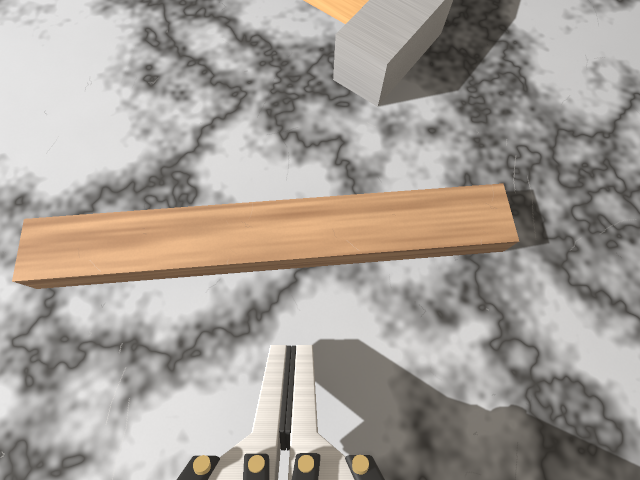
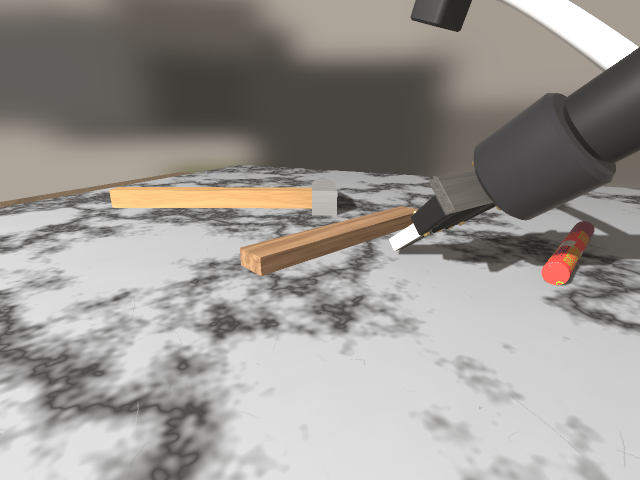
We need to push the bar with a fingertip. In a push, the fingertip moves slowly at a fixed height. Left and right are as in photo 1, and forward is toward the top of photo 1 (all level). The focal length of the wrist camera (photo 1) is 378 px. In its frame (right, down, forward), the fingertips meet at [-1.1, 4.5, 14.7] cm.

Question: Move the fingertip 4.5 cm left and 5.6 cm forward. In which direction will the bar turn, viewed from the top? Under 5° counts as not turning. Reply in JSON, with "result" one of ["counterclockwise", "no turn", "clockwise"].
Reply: {"result": "clockwise"}
